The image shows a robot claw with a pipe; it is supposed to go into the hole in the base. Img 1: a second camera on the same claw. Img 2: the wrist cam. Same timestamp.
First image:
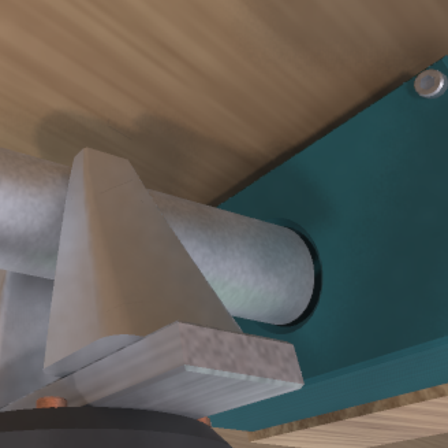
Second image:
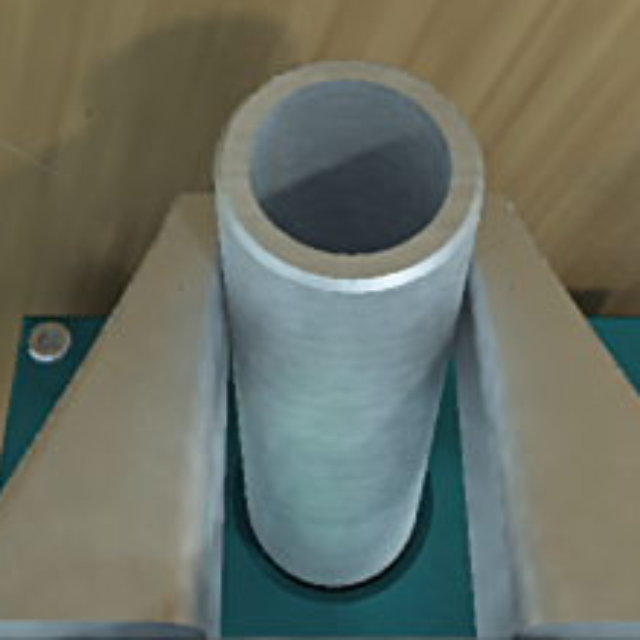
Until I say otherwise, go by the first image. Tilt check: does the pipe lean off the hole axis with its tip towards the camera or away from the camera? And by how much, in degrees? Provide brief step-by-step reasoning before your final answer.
Tip at (275, 273)
50 mm back along its center line: (119, 235)
If it were straight, that would be at (120, 235)
The difference has a component of 0.7 px away from the camera
At about 2.23 px/mm, that's 0.7 / 2.23 = 0.3 mm
Its back end leans asin(0.3 / 50) = 0° that way
So: 0 deg

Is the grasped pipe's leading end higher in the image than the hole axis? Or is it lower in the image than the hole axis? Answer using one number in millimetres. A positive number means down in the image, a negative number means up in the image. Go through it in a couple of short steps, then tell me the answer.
Tip at (275, 273), hole at (276, 273)
Gap along the axis ≈ 0.2 mm
Pushed straight in, it lands at (275, 273)
Its miss has a component of 0.3 px down in the image
Scale that way ≈ 3.85 px/mm
Offset = 0.3 / 3.85 = 0.1 mm
So: 0.1

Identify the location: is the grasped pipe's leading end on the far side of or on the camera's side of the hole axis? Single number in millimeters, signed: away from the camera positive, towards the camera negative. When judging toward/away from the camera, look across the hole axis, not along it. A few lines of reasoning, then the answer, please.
The first image: tip at (275, 273), hole at (276, 273)
The second image: tip at (332, 492), hole at (332, 492)
Let g be the gap along the axis, d the offset away from the first image's camera, and s the offset downward in the first image
s ≈ 0.1 mm
In the first image it looks 0.2 mm out along the axis: 0.69 g + 0.72 d = 0.2
In the second image it looks -0.1 mm across the axis (right is positive): -0.91 d - 0.41 s = -0.1
Solving: g = 0.2 mm, d = 0.1 mm
So: 0.1
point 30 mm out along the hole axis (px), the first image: (187, 251)
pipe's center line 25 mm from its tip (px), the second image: (335, 427)
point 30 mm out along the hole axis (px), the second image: (338, 413)
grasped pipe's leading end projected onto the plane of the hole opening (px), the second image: (332, 492)

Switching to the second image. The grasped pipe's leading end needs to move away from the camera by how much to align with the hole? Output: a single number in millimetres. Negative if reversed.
0.0
